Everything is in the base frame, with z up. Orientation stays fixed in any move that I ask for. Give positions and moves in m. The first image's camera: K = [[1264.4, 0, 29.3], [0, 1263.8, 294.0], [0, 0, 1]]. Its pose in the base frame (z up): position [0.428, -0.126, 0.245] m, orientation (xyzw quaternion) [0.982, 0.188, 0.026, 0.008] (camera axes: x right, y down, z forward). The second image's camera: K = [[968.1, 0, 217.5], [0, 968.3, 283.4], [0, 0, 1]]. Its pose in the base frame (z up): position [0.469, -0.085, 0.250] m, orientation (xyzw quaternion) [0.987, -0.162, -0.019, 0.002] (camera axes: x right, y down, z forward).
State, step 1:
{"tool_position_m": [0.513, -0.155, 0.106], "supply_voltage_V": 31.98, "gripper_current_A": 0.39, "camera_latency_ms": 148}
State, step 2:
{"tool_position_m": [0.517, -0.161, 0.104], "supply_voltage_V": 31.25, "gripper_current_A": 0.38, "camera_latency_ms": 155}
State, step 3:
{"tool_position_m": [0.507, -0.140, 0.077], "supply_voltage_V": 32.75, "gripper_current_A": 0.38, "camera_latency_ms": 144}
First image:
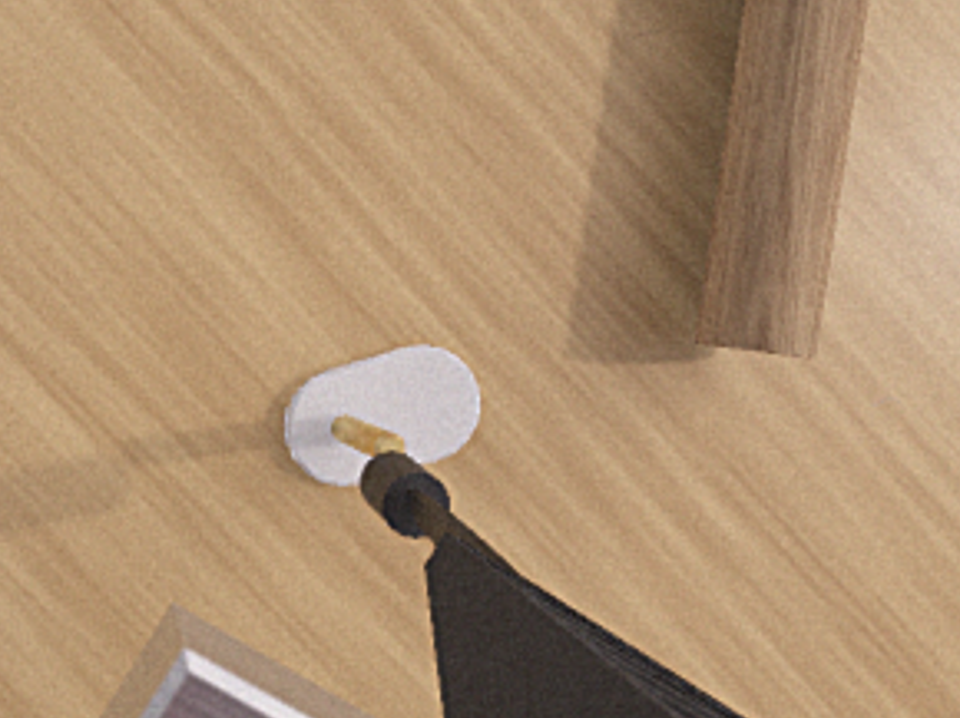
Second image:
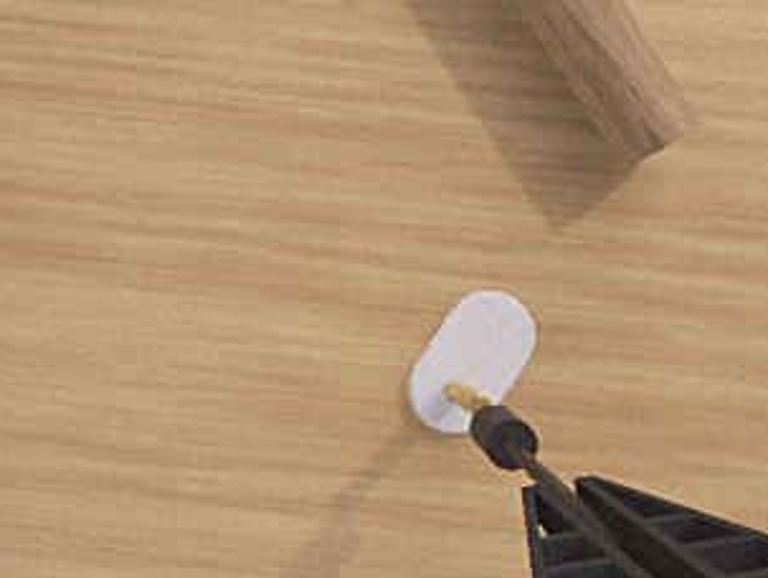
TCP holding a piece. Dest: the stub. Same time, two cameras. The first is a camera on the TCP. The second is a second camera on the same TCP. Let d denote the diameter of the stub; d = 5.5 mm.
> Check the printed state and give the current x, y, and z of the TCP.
[0.507, -0.140, 0.077]
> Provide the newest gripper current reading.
0.38 A
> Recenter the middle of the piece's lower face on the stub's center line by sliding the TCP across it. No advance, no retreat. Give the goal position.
[0.506, -0.135, 0.077]
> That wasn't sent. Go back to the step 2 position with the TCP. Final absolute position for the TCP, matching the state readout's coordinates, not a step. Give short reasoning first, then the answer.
Now at [0.507, -0.140, 0.077]
Move by [0.010, -0.021, 0.027]
x: 0.507 + 0.010 = 0.517
y: -0.140 - 0.021 = -0.161
z: 0.077 + 0.027 = 0.104
Final answer: [0.517, -0.161, 0.104]
